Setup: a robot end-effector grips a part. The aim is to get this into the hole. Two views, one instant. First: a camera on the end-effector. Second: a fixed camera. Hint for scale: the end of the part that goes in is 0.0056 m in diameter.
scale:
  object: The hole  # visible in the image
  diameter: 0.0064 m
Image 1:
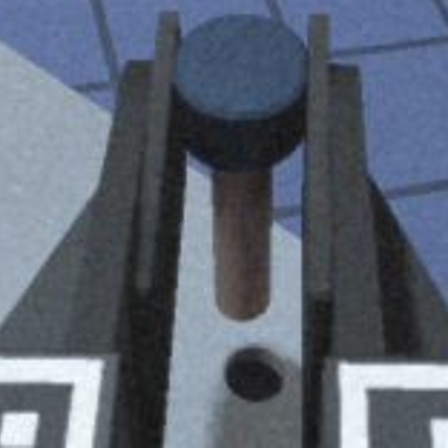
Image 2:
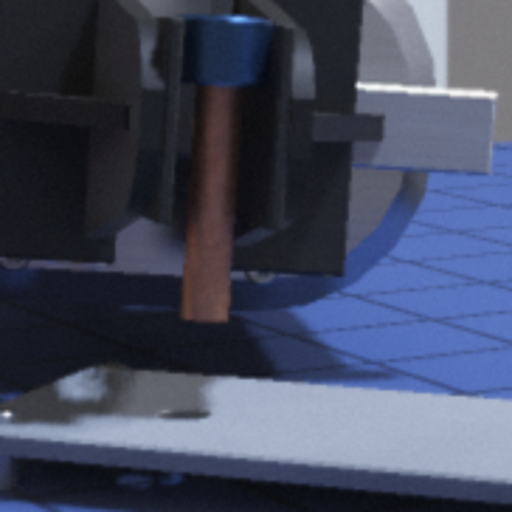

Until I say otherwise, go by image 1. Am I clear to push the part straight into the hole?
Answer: Not yet. Tilt the part's top 4.9 degrees right and 5.1 degrees away from the camera, pivoting on its leading end. Shift the part 0.0025 m right. Then slide it straight in.
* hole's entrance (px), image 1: x=256, y=372
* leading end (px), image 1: x=242, y=296
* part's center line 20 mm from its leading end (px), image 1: x=241, y=172
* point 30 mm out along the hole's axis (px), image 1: x=288, y=178
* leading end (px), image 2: x=203, y=318
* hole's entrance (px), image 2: x=183, y=414
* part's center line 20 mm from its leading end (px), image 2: x=215, y=148
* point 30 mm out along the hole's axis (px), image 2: x=179, y=161
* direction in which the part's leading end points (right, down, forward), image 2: [-0.07, 0.99, 0.09]
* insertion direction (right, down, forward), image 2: [0.01, 0.98, 0.19]
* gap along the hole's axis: 0.0115 m
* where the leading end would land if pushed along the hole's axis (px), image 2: x=205, y=414
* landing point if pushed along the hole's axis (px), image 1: x=232, y=364
